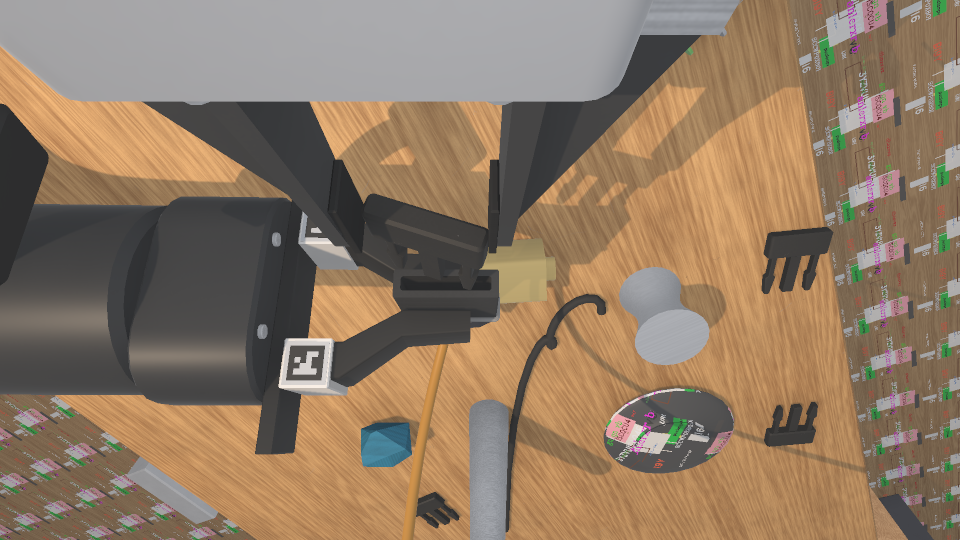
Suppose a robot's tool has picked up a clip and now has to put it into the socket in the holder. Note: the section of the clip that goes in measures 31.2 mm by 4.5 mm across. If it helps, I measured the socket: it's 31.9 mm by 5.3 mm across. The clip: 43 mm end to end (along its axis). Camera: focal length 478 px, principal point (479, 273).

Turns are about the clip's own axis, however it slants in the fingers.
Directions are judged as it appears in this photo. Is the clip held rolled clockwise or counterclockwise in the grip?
clockwise

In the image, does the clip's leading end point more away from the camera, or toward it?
away

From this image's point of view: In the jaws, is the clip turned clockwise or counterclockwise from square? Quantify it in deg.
clockwise, 18°

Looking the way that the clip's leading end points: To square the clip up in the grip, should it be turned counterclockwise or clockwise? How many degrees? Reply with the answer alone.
counterclockwise, 18°

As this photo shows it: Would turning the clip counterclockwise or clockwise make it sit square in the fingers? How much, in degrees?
counterclockwise, 18°
